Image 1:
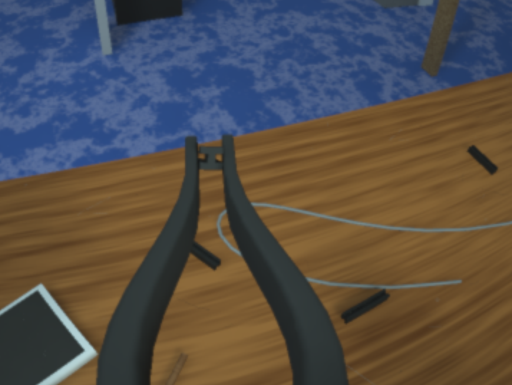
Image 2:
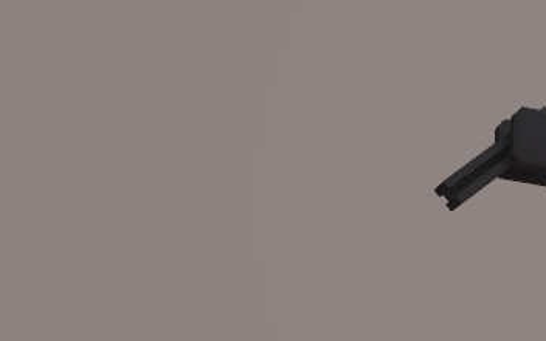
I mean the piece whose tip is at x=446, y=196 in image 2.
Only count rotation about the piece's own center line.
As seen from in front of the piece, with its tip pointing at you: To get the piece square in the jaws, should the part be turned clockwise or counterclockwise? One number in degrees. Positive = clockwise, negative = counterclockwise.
4.6
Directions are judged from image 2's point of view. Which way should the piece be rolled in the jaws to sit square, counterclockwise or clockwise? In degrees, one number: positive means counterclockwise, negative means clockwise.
-4.6
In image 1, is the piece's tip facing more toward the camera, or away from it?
away
